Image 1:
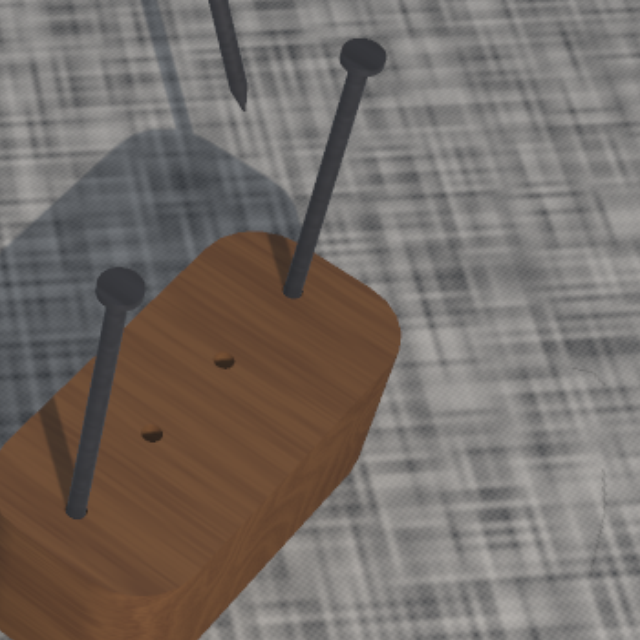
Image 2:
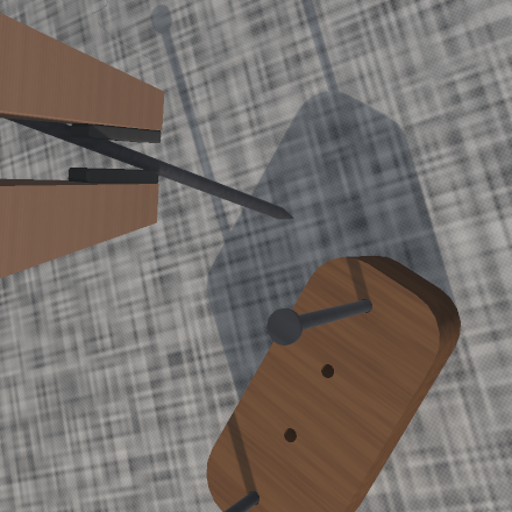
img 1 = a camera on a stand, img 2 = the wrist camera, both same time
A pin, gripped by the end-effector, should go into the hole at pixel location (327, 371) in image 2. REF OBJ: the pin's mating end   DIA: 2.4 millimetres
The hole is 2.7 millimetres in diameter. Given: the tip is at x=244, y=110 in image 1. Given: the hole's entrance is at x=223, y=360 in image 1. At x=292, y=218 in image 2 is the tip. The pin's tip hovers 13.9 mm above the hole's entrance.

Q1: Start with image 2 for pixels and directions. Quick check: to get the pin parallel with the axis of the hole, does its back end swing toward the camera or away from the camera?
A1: Toward
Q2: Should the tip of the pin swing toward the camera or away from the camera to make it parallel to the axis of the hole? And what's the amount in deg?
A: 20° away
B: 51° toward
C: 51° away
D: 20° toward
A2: A
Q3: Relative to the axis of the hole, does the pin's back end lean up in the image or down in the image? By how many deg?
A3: Up, 17°
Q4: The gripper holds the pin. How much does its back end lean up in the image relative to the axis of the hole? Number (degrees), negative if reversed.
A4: 17
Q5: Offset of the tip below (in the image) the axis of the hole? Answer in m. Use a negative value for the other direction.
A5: -0.0295
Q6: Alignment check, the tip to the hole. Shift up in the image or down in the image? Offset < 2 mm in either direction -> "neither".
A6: Down
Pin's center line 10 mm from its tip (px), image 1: x=228, y=43
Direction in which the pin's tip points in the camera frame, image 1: [0.30, 0.74, 0.60]
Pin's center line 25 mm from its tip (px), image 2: x=190, y=179
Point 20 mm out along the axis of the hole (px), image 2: x=289, y=388
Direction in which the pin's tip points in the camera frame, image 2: [0.71, 0.32, 0.62]
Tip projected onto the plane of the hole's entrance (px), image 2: x=318, y=220
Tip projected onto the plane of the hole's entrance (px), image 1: x=226, y=184
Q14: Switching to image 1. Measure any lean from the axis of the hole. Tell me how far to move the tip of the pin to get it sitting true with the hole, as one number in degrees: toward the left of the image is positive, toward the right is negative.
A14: 24°
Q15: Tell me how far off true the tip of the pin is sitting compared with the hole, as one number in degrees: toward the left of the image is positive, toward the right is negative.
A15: -24°
